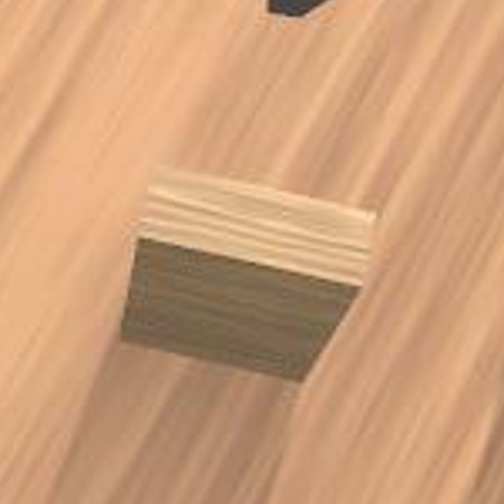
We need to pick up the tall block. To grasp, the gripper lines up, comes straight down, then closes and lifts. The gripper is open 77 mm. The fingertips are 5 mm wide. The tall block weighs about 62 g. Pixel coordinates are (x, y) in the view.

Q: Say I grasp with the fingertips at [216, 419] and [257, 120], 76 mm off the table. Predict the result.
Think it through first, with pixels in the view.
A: Way in: clear.
The fingers overlap it by 29 mm from their tips.
Width at the pads: 18 mm
Once gripped, the pads press on it head-on.
Weight: about 62 g
Center of mass: [235, 282], 1 mm horizontally from the middle of where it's gripped
The pads can hold that.
Answer: It's held firmly, and lifts cleanly.
